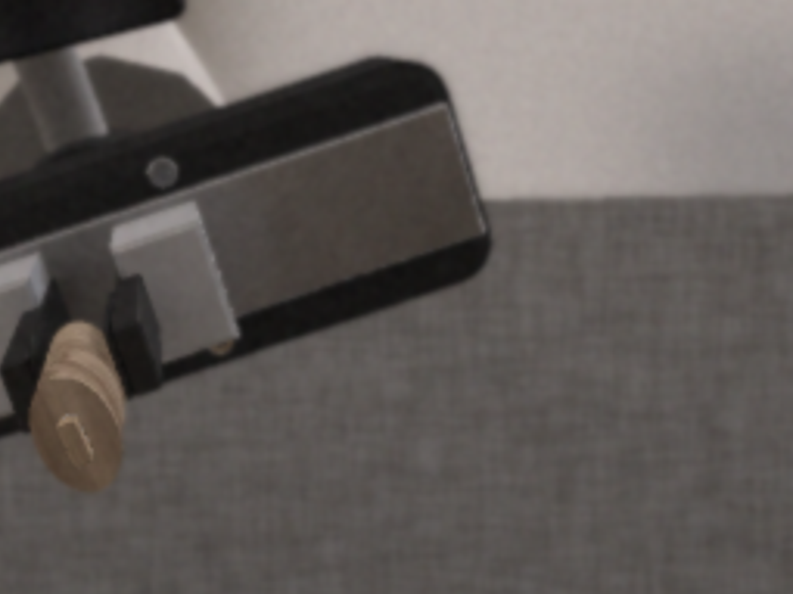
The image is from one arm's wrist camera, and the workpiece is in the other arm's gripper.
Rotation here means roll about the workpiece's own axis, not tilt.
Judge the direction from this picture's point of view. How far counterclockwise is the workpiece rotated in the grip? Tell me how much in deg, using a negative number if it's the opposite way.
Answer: 5
